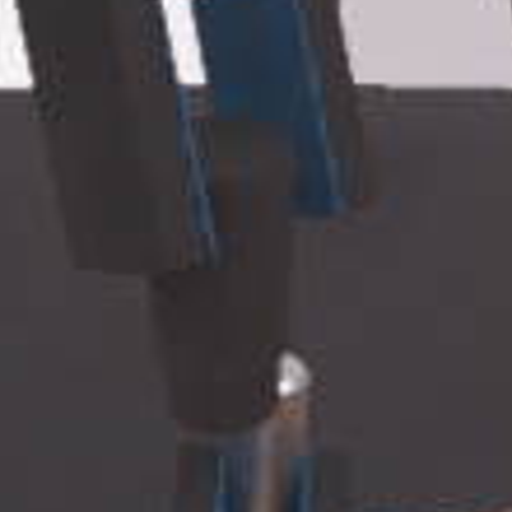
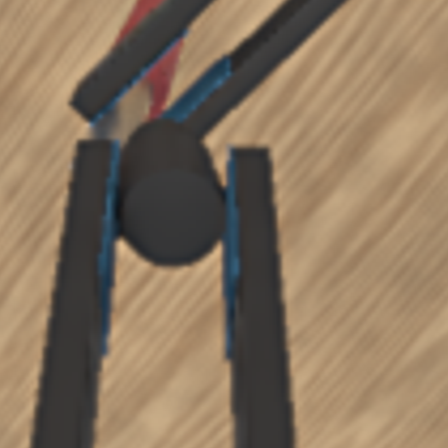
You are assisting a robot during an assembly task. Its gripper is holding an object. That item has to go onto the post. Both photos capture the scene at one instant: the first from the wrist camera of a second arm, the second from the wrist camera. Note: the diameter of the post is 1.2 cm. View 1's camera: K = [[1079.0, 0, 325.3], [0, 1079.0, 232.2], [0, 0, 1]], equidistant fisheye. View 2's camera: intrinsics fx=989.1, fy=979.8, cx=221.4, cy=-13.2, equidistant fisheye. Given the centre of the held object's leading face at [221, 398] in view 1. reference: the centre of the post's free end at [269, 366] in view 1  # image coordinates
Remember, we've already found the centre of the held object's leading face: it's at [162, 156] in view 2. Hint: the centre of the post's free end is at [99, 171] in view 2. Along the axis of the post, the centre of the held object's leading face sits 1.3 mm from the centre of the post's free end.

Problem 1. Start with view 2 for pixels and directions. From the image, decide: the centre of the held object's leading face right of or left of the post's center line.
Right
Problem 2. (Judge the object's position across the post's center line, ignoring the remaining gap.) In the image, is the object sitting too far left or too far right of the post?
Right
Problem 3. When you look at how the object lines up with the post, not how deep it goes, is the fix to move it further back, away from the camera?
Yes
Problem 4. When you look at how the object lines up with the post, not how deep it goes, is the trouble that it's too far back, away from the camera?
No
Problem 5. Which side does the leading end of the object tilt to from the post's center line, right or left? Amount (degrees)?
Left, 6 degrees
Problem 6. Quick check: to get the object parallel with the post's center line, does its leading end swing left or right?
Right
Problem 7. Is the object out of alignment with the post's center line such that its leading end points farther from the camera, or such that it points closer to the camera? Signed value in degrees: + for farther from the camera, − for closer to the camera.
7
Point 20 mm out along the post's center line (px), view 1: [276, 241]
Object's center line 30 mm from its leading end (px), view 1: [218, 207]
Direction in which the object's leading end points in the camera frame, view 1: [-0.04, 0.86, 0.51]
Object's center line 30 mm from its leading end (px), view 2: [171, 203]
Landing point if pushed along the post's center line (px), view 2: [163, 154]
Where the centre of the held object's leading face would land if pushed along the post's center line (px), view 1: [221, 406]
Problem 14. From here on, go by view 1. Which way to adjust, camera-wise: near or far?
Far.
